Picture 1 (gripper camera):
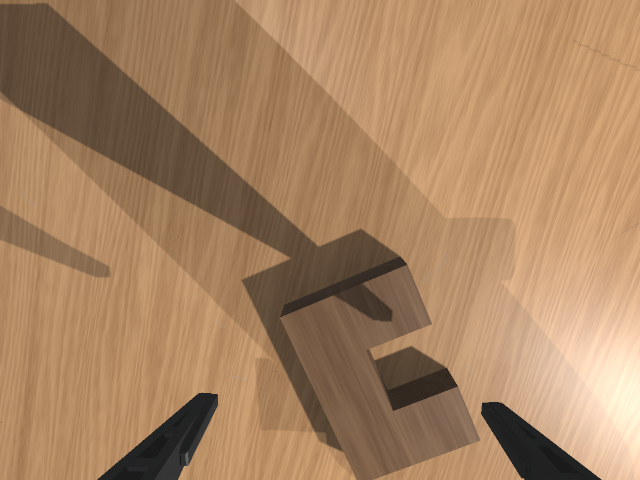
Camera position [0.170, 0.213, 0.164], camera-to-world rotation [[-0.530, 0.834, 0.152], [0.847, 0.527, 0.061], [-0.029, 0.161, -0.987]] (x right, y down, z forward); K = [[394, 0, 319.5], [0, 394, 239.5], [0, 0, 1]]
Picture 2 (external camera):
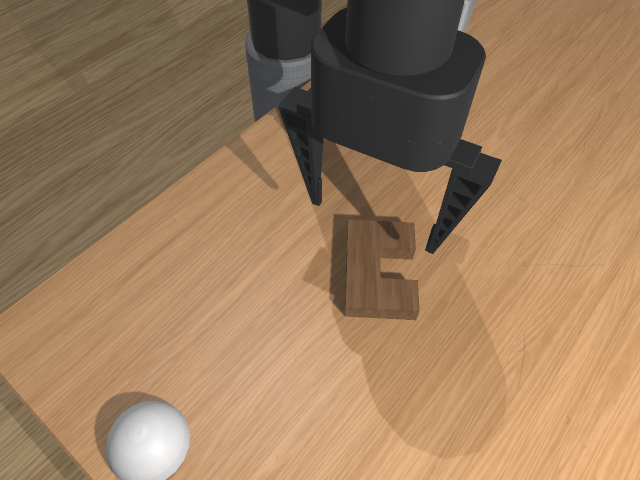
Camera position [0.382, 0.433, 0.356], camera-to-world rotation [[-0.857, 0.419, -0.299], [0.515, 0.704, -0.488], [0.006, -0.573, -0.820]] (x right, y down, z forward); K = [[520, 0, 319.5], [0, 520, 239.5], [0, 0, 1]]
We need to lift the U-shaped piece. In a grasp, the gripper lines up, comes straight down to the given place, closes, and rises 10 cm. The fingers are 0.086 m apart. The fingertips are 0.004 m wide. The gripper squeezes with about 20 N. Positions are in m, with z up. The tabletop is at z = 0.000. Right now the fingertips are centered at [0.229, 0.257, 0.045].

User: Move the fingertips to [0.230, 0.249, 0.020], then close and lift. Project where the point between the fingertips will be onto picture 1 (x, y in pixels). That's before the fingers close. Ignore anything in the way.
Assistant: [328, 358]

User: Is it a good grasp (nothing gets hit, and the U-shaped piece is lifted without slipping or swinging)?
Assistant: No
